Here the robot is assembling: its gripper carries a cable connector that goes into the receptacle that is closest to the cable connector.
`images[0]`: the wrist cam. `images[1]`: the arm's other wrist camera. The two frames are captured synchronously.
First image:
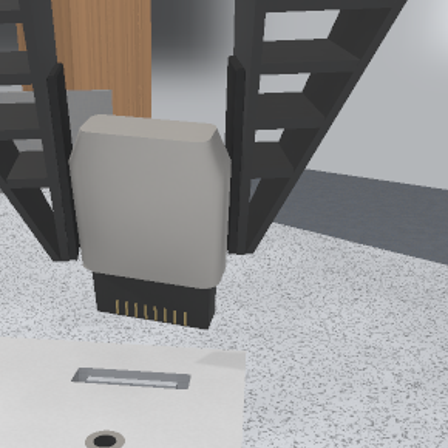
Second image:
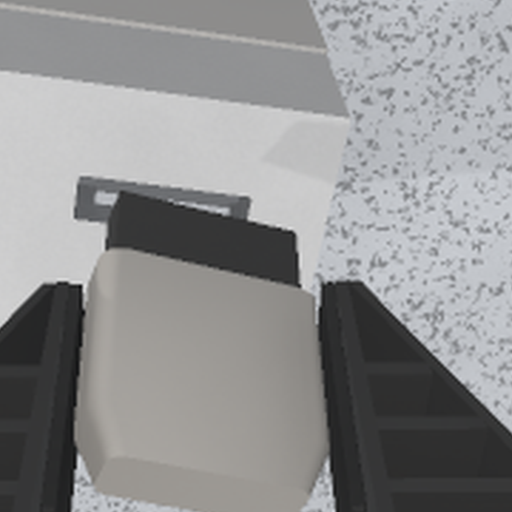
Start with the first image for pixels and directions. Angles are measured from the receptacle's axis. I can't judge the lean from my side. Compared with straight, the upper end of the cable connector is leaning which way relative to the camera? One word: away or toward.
toward

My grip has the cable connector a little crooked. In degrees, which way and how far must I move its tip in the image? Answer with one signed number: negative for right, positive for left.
2.2°

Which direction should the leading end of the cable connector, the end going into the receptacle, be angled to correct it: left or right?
left

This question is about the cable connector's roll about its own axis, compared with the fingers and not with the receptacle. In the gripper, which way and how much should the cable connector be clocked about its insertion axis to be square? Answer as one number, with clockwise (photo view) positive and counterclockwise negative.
-19.0°

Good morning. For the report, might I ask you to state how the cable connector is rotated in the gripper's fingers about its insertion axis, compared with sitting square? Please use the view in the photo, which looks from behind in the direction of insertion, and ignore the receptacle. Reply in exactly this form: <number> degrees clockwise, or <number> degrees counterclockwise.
19.0 degrees clockwise

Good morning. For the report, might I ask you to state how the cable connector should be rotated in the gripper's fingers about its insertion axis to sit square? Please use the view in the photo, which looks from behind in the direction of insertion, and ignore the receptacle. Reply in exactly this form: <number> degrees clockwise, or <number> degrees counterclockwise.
19.0 degrees counterclockwise

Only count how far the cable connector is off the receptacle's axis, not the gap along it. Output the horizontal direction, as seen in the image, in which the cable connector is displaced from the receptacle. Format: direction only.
right

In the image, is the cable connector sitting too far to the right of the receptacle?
Yes

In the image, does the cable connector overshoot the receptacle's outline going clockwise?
Yes.

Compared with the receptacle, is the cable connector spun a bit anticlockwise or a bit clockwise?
clockwise

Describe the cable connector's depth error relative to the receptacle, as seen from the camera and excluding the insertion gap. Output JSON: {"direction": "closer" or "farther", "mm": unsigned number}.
{"direction": "farther", "mm": 4.4}

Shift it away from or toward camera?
Toward
